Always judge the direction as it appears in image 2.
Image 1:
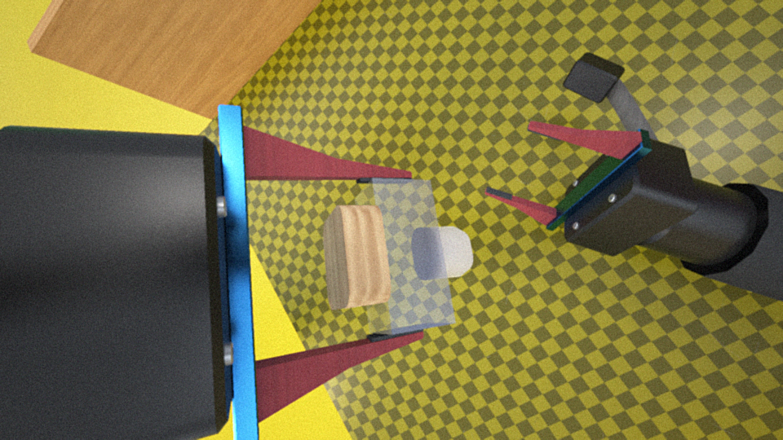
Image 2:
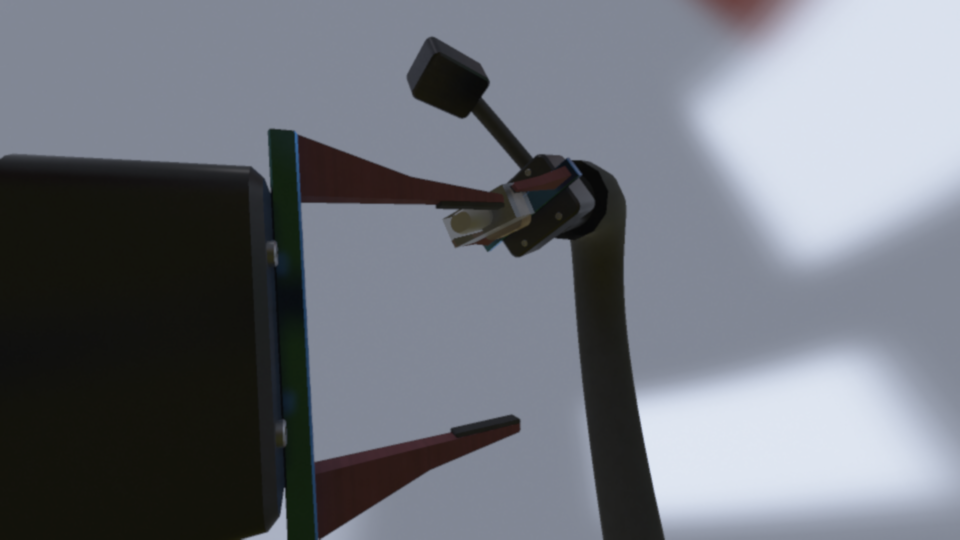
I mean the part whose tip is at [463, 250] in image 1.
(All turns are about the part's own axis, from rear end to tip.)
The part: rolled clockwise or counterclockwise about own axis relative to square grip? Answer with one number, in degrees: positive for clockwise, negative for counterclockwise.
+12.8
